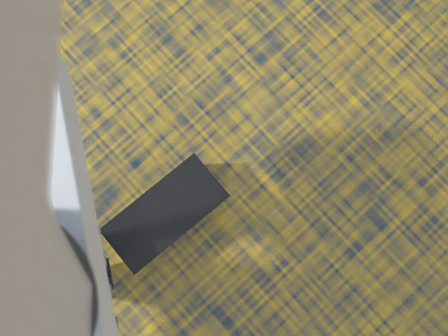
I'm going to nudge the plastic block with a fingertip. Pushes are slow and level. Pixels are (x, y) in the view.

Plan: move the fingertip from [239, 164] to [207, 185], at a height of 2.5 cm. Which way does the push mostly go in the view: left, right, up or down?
left

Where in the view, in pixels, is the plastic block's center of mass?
[164, 215]

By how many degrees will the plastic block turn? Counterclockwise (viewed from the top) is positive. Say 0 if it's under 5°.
0
